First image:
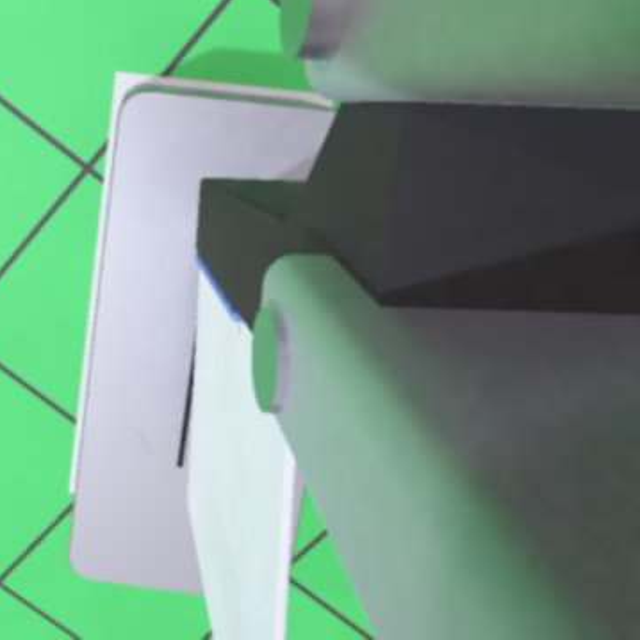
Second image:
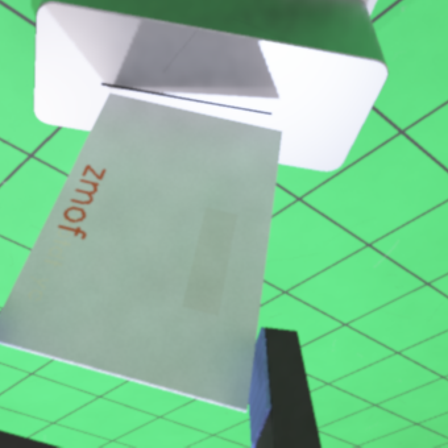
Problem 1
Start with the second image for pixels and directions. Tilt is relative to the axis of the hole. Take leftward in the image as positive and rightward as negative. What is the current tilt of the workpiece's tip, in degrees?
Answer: -9°
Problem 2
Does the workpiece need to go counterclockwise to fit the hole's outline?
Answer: No
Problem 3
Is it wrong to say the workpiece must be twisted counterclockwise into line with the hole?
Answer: Yes
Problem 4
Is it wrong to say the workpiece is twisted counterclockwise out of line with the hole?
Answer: No
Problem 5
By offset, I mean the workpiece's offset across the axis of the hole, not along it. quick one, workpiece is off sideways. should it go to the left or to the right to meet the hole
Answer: to the left
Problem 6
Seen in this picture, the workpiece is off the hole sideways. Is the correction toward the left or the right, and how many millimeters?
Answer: Toward the left, 2.6 mm
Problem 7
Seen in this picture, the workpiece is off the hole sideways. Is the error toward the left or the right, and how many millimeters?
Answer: Toward the right, 2.6 mm
